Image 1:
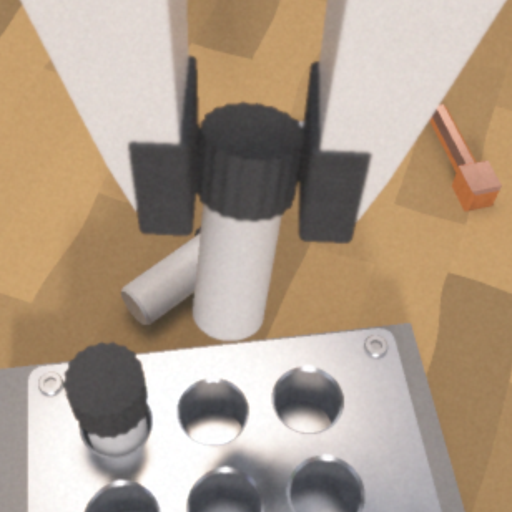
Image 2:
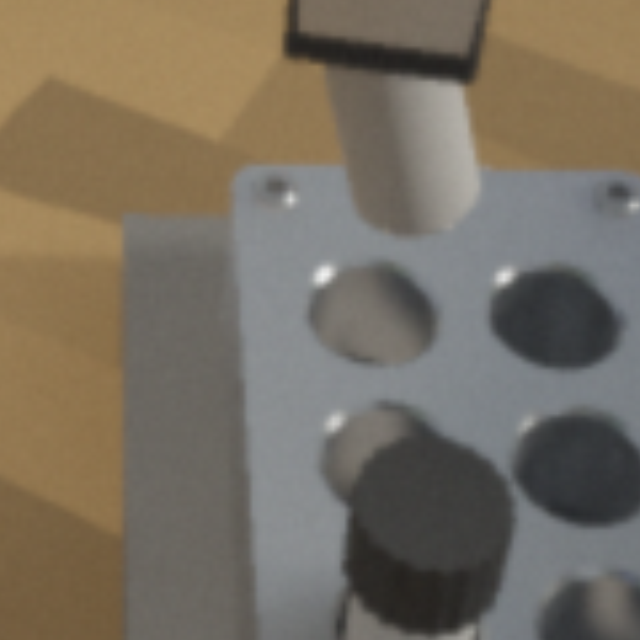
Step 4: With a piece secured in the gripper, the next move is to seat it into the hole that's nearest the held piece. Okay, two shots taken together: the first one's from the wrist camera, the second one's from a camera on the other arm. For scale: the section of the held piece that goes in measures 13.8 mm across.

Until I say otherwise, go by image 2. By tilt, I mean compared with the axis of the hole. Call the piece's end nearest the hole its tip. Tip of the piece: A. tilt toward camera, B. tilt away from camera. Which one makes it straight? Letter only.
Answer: B
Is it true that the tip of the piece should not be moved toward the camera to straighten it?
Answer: Yes
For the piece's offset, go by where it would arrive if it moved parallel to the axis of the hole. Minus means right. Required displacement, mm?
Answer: -1.9 mm
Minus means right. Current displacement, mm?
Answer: 1.9 mm
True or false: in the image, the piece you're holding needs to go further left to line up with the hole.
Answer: False
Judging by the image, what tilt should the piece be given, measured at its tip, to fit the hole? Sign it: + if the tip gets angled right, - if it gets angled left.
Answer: -16°
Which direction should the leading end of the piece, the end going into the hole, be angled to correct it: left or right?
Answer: left
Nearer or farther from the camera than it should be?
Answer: farther
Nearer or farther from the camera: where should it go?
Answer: nearer
